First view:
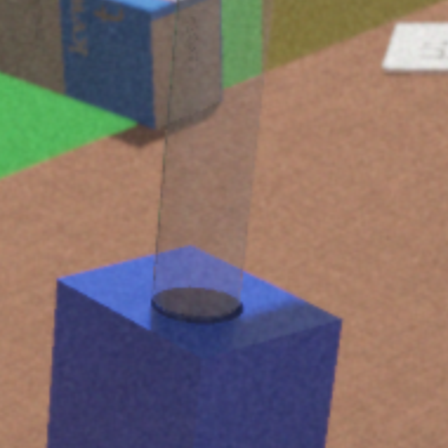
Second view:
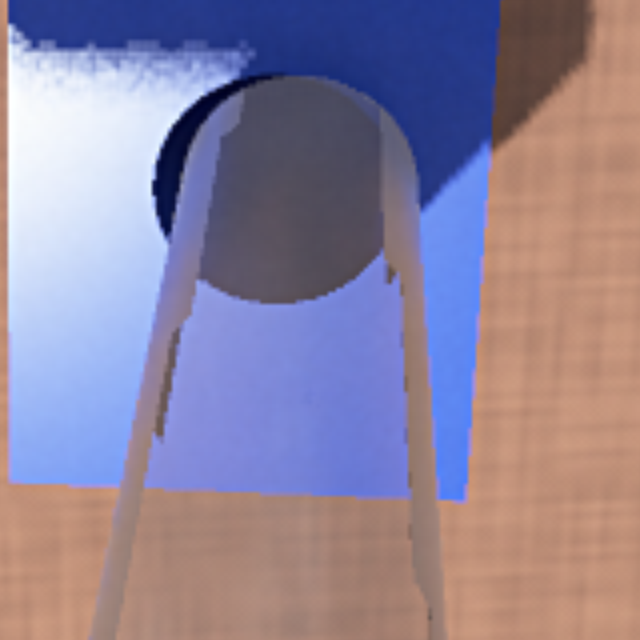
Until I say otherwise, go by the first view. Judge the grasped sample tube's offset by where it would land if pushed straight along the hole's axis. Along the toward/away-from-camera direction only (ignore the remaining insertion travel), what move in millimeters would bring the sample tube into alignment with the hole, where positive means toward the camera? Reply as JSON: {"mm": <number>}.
{"mm": -1.9}

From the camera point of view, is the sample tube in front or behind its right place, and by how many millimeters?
In front, 1.9 mm
